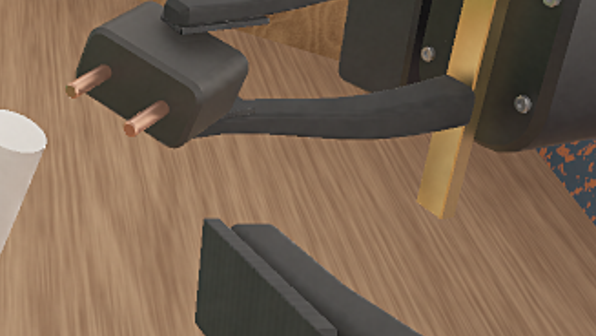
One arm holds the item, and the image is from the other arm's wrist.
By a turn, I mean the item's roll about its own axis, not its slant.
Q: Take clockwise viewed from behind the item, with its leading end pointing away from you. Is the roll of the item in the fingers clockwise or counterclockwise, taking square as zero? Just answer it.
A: counterclockwise
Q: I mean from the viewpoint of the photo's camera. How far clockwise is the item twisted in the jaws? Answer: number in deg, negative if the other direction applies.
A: 16
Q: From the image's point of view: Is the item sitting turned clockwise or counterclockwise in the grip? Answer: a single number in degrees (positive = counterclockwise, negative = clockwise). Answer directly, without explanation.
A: -16
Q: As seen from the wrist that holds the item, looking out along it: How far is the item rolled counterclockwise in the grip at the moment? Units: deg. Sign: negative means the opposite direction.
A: 16
